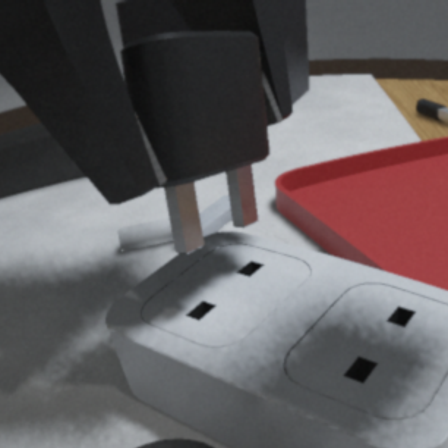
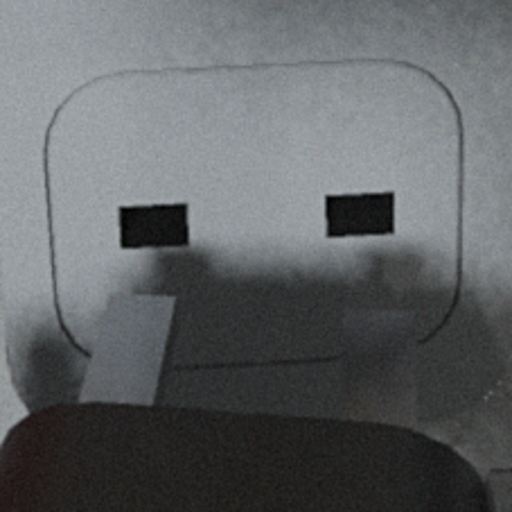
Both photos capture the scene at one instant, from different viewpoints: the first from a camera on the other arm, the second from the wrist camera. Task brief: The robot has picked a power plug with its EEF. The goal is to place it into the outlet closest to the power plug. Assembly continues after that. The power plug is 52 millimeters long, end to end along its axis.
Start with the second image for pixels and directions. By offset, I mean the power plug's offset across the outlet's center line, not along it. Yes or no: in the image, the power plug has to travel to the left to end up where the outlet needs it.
No

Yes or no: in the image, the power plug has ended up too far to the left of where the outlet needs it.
Yes
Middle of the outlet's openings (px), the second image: (257, 220)
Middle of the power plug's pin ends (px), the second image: (260, 314)
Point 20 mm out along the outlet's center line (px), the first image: (216, 224)

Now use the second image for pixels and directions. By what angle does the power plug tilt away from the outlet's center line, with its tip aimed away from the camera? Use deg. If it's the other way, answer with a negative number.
-8.5

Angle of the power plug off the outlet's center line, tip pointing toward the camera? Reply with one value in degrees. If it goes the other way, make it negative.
+8.5
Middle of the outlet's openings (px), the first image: (226, 288)
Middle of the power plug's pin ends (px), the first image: (219, 236)
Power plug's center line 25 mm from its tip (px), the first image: (205, 142)

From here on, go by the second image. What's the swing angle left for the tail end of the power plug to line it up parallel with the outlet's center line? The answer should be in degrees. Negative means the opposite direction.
-11.0
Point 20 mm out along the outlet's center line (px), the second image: (274, 340)
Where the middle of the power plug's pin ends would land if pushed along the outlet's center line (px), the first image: (228, 286)
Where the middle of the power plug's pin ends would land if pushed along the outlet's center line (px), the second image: (248, 223)

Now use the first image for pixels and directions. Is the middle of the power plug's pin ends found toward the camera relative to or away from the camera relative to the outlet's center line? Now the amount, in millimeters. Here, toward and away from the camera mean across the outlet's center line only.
0.9 mm away
